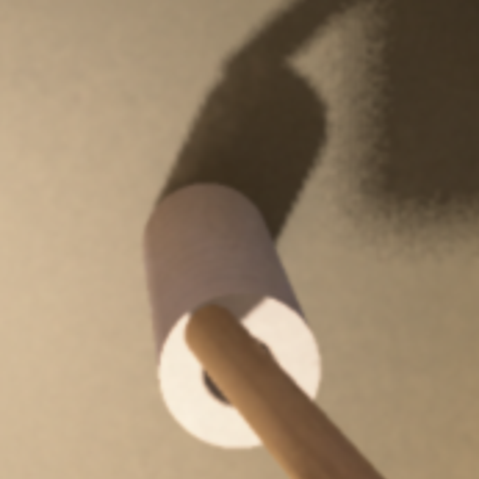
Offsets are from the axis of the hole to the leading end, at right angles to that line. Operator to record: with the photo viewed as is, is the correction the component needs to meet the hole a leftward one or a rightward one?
Rightward
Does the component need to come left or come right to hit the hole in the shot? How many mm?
Right, 1 mm
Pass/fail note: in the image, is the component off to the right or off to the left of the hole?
Off to the left
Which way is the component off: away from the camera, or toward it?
toward
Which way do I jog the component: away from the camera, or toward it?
away
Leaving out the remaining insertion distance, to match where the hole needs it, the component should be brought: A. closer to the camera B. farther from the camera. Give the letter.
B
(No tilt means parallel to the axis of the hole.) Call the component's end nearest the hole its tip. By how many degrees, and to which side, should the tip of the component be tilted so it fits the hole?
11° to the right
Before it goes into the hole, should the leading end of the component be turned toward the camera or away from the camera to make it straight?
away
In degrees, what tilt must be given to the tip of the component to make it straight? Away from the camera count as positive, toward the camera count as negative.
+4°
